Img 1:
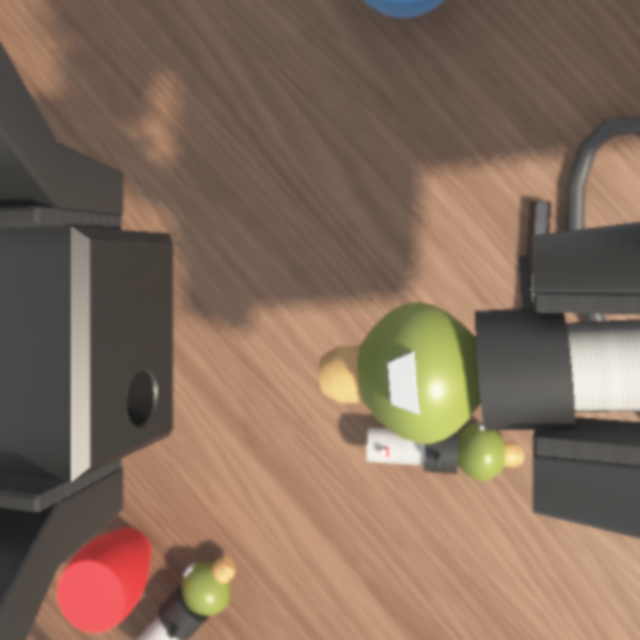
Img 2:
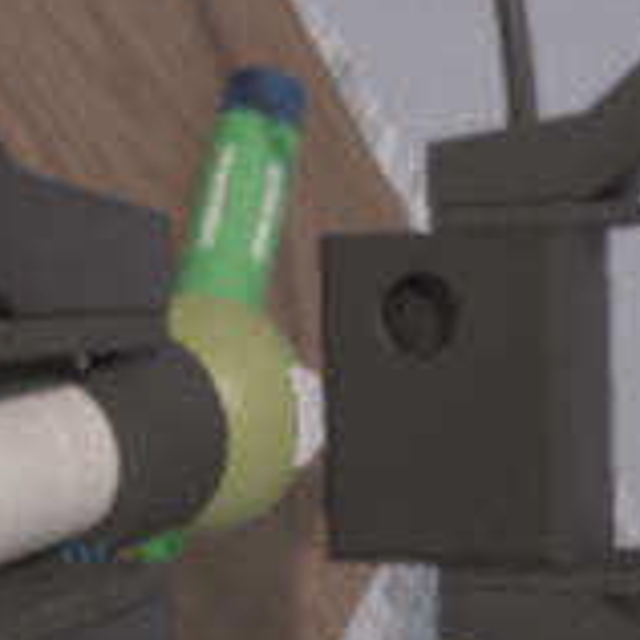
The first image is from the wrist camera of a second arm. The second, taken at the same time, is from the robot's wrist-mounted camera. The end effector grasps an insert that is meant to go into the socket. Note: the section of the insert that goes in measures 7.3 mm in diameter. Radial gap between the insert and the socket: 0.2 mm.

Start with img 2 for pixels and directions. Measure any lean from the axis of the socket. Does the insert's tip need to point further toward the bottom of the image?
Yes
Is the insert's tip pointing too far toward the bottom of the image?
No
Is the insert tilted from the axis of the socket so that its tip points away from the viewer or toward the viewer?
toward
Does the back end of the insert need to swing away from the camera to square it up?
No
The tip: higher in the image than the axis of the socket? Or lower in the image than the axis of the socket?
lower
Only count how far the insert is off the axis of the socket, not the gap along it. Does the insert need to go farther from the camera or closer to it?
Closer to the camera, by 1.1 mm.
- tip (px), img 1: (323, 374)
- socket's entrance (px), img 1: (142, 398)
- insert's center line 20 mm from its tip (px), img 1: (484, 369)
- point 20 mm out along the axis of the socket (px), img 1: (274, 409)
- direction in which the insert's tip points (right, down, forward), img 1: [-0.94, 0.08, 0.32]
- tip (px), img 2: (283, 387)
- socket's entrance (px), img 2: (416, 315)
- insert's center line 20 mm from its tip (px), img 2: (134, 431)
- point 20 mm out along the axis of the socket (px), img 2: (324, 322)
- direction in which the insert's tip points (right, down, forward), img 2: [0.38, -0.11, 0.92]
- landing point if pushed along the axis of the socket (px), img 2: (411, 367)
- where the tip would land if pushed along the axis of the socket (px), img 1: (145, 363)
